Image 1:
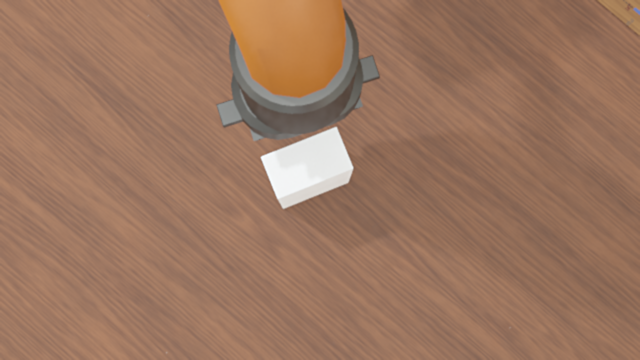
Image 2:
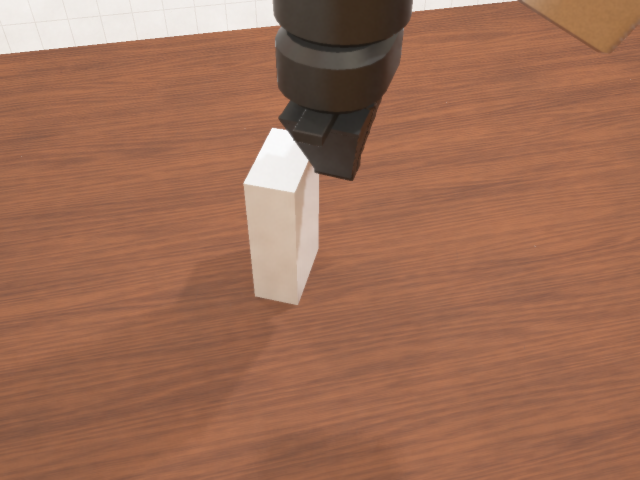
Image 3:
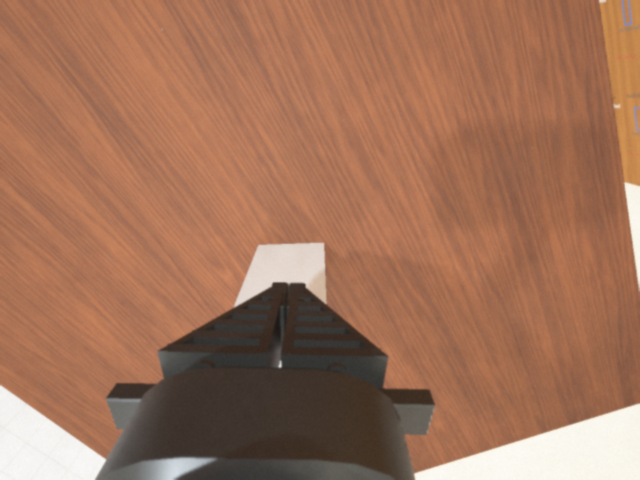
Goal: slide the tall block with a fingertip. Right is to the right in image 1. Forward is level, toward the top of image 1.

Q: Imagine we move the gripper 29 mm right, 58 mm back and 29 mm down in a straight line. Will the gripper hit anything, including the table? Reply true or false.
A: true
